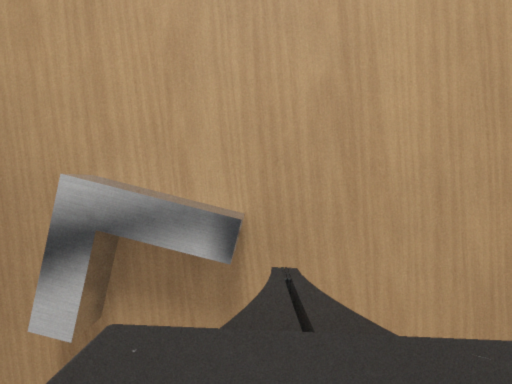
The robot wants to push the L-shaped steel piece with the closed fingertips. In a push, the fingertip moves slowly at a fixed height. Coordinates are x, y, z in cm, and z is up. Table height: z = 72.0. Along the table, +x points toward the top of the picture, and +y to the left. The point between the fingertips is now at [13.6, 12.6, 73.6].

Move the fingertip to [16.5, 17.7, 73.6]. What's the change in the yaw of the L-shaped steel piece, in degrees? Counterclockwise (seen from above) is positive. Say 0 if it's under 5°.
10

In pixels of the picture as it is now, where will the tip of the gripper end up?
[206, 233]

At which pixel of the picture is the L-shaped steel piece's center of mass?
[125, 238]

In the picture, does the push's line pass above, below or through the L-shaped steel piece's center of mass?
Above it

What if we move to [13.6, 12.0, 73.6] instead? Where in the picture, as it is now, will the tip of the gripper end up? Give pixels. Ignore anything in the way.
[293, 276]
